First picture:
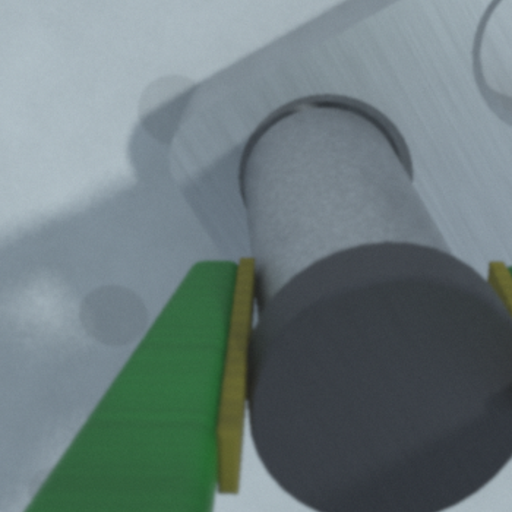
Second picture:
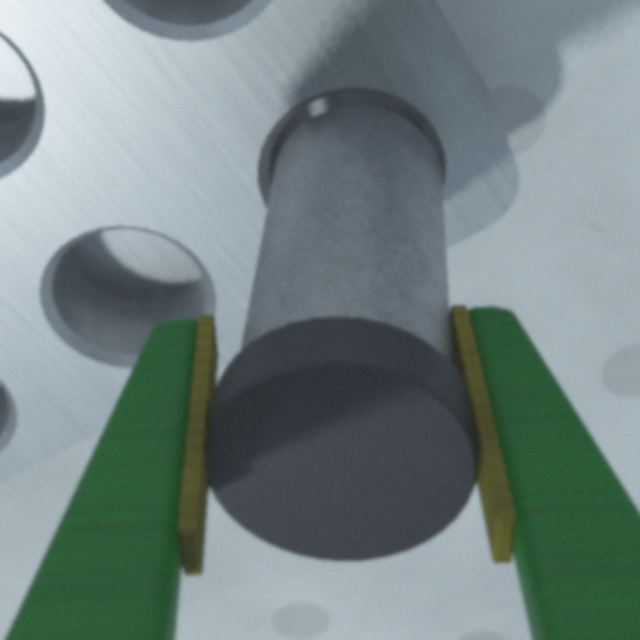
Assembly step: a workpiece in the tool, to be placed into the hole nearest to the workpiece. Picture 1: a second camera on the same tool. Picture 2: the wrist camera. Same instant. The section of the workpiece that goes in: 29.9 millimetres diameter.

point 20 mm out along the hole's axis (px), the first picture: (329, 218)
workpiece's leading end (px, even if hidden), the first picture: (320, 179)
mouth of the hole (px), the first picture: (326, 178)
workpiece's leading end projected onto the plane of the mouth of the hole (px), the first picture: (320, 177)
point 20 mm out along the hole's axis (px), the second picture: (358, 233)
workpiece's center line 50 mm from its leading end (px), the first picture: (361, 306)
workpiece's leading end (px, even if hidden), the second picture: (357, 178)
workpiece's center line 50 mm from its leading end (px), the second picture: (346, 349)
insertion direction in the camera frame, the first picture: [-0.01, -0.32, 0.95]
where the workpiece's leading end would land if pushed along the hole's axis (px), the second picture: (357, 174)
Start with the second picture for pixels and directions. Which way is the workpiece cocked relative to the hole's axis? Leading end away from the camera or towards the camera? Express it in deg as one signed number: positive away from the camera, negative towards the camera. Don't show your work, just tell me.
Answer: 1
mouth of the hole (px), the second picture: (351, 174)
